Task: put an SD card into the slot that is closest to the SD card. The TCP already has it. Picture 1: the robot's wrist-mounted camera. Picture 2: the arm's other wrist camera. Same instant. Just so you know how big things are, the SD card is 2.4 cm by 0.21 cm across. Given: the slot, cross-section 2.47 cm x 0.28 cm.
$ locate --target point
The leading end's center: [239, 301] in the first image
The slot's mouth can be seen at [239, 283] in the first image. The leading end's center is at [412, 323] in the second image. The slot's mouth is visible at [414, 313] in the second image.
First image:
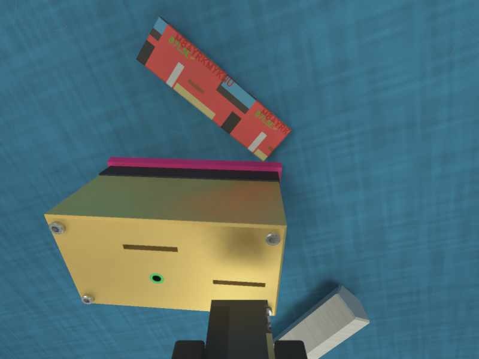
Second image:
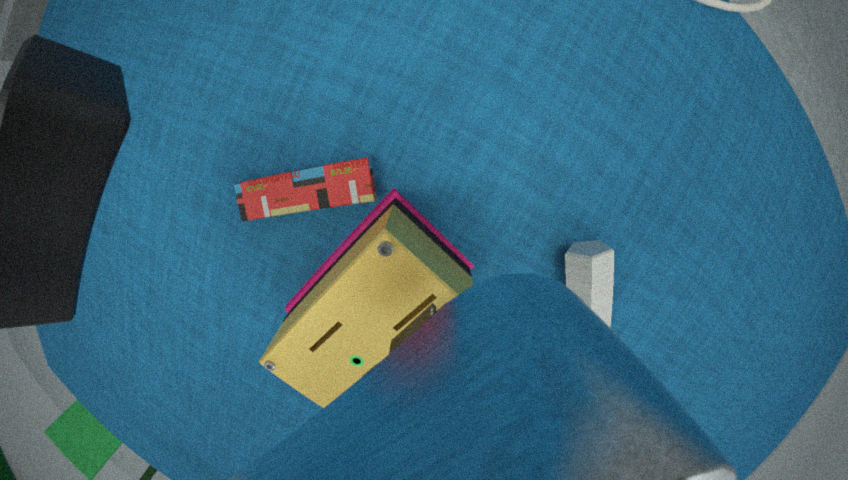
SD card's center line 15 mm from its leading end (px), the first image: [239, 336]
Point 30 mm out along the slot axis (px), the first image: [233, 355]
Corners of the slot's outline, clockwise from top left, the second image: [392, 327], [432, 293], [437, 297], [396, 331]
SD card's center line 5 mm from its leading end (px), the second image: [412, 330]
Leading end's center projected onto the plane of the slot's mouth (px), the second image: [413, 310]
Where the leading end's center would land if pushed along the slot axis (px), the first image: [240, 281]
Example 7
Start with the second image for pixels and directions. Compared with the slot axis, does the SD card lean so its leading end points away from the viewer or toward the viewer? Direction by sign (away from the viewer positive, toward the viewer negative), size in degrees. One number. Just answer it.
5.2
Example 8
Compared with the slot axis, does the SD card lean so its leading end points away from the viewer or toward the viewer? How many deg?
Away, 5.2°
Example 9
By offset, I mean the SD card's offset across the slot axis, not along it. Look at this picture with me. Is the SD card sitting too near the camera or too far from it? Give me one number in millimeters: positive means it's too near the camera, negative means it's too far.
+1 mm
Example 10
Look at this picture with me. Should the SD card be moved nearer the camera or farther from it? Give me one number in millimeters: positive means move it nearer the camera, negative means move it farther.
-1 mm
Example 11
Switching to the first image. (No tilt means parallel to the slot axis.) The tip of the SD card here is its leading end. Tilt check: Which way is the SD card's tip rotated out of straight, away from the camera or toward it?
The tip is rotated 3.8° away from the camera.
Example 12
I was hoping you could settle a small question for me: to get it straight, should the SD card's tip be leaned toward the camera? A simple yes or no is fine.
Yes
